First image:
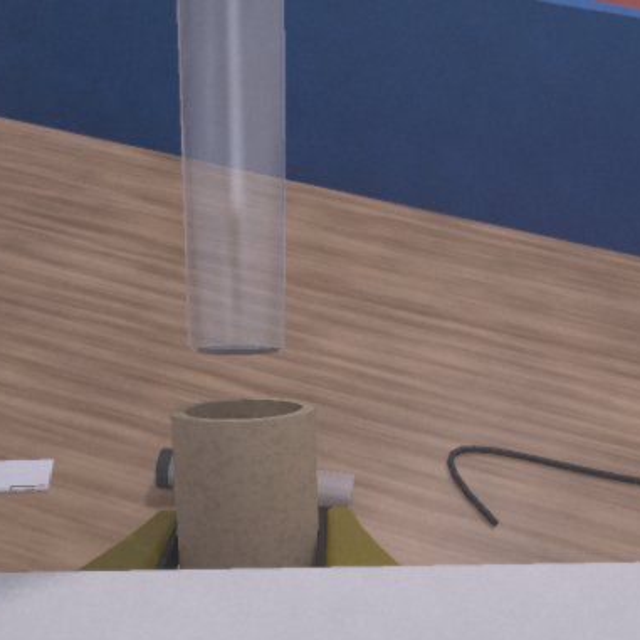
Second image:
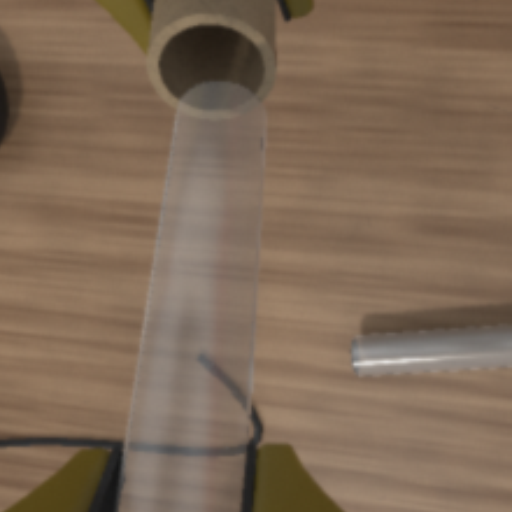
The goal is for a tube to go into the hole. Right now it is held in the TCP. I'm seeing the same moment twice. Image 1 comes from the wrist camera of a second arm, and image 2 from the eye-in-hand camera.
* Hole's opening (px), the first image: (243, 408)
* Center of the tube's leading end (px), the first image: (237, 350)
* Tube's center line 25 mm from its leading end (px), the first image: (234, 196)
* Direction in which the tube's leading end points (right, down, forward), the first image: [-0.01, 0.98, 0.19]
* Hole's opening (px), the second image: (212, 69)
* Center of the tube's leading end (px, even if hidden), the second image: (222, 114)
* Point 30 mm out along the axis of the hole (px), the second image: (205, 182)
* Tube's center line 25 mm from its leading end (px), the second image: (212, 211)
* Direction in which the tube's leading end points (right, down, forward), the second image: [0.01, -0.76, 0.65]
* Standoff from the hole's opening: 10 mm
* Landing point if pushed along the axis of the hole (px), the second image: (223, 81)
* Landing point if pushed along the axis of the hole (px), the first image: (240, 405)
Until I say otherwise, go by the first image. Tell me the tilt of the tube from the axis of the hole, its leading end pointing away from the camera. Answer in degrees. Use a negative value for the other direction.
2.3
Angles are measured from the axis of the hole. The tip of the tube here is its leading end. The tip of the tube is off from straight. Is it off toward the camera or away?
away
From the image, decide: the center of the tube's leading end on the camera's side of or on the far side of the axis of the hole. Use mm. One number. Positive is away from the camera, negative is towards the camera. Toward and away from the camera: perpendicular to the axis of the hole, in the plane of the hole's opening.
3
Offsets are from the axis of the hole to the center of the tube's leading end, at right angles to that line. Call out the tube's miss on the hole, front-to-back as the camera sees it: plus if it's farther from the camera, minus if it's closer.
+3 mm
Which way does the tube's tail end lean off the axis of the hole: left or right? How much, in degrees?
1.3° right
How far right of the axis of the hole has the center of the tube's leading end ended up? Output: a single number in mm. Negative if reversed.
-1
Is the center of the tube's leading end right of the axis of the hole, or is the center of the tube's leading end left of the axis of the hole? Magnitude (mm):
1 mm left
